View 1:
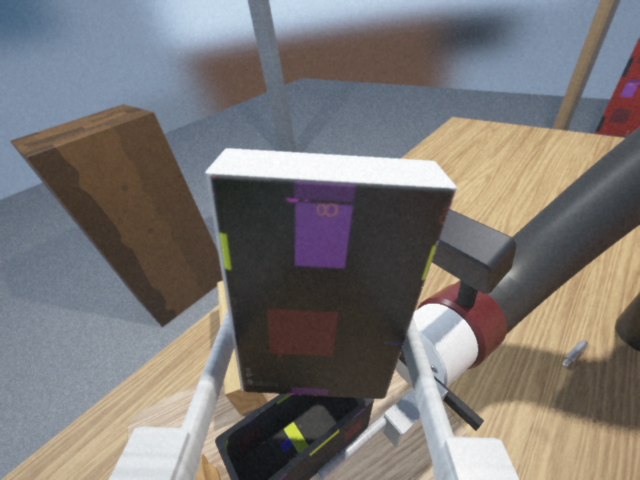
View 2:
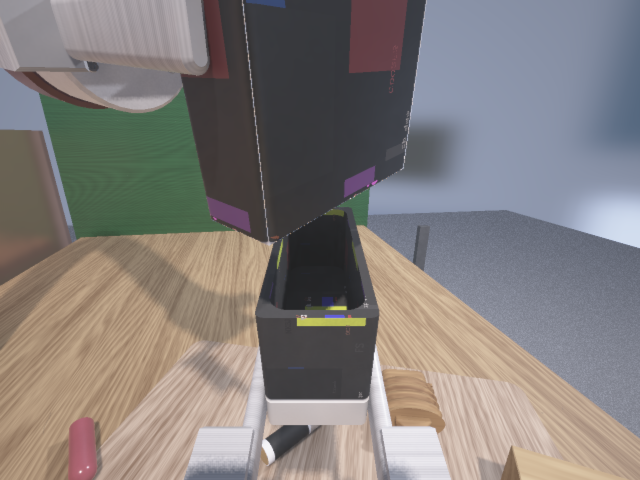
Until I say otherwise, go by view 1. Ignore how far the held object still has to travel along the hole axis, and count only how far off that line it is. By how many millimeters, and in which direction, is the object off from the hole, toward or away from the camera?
8.5 mm away from the camera
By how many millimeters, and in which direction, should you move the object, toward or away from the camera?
8.5 mm toward the camera
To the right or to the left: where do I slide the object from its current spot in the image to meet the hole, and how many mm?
To the left, 8.8 mm
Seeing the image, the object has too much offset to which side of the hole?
The right
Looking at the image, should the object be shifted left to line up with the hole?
Yes
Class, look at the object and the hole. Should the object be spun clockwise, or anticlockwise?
anticlockwise
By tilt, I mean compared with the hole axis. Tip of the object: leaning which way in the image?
Left
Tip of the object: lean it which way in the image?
Right
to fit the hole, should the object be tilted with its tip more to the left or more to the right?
right
